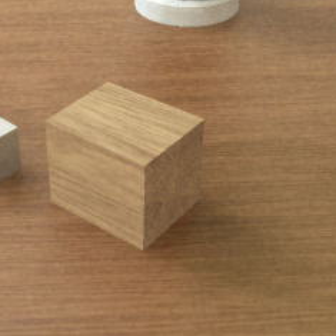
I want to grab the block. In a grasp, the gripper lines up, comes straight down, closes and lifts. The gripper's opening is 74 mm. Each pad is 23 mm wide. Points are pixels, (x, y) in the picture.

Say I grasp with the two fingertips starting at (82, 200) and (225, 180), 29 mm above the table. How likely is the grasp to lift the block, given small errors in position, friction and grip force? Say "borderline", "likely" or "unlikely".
unlikely
